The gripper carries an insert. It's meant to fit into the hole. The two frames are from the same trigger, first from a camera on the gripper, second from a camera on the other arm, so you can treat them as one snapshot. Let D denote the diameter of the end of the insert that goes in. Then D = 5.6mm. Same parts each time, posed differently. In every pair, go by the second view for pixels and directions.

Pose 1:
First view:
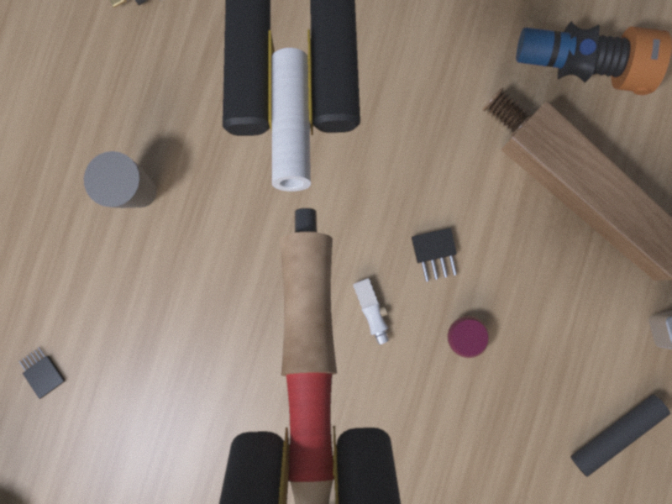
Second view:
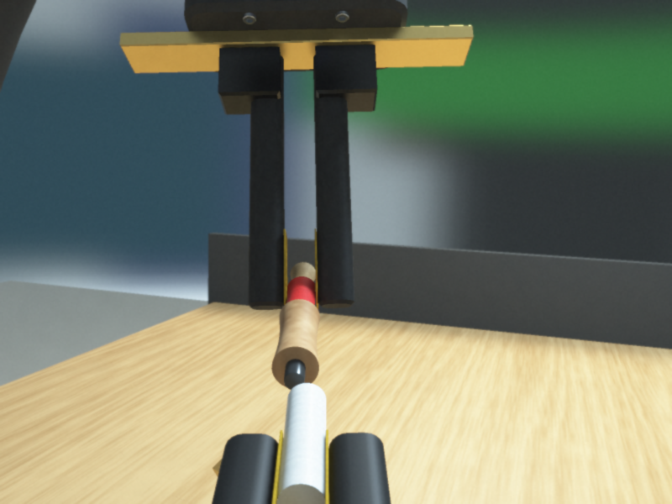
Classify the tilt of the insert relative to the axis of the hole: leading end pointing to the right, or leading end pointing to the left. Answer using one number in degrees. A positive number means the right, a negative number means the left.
0
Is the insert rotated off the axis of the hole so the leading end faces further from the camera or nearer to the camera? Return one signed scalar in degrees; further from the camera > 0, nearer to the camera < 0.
-2
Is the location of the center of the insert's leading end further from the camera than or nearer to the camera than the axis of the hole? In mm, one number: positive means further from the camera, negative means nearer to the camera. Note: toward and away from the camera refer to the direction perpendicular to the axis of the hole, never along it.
0
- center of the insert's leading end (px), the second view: (294, 381)
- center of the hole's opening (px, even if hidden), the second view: (306, 400)

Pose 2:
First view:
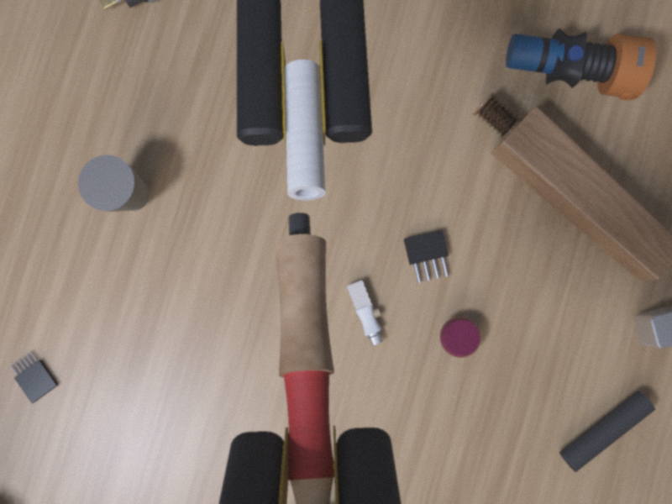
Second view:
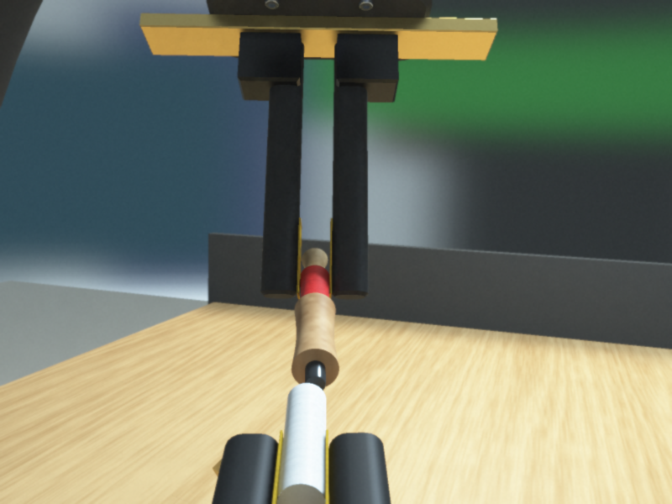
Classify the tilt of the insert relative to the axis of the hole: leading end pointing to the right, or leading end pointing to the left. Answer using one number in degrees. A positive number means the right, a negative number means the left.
1
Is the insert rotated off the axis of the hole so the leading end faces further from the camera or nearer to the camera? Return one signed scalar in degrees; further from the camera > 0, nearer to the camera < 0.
3
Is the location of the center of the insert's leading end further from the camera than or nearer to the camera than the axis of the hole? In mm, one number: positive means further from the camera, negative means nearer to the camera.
0
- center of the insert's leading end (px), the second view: (315, 385)
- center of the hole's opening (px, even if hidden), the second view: (306, 400)

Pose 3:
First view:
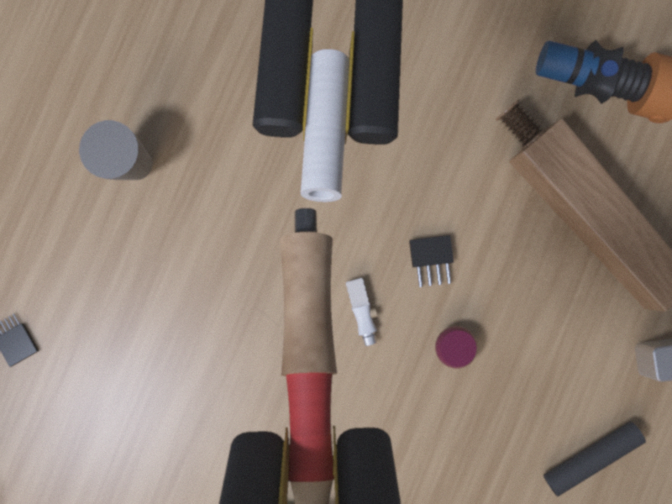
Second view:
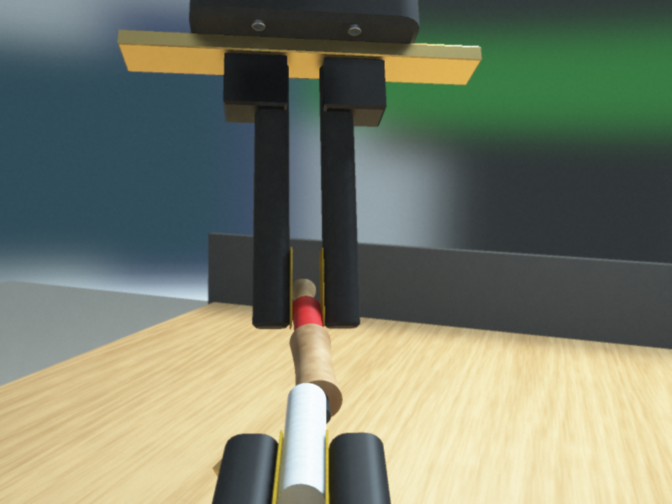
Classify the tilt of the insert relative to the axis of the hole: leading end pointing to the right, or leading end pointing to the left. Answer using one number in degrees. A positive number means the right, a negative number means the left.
5
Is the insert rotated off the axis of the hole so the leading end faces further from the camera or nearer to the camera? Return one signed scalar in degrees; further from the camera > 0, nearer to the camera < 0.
0
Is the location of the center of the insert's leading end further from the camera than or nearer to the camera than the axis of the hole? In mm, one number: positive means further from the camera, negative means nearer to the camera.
6
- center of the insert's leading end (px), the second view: (320, 417)
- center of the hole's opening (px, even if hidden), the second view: (306, 400)

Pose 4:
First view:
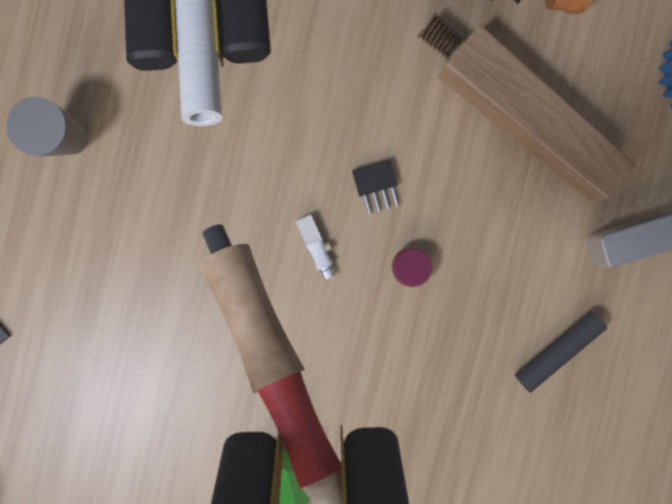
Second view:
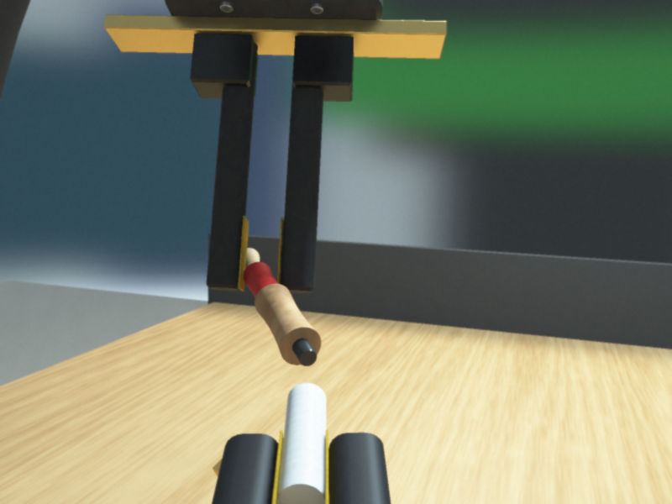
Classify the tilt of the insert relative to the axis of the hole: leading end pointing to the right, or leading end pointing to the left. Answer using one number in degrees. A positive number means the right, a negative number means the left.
19
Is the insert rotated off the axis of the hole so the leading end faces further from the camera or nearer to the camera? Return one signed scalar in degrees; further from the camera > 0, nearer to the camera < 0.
0
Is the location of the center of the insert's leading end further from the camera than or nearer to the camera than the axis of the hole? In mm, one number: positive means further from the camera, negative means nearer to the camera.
4
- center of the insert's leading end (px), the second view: (308, 358)
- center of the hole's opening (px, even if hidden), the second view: (306, 400)
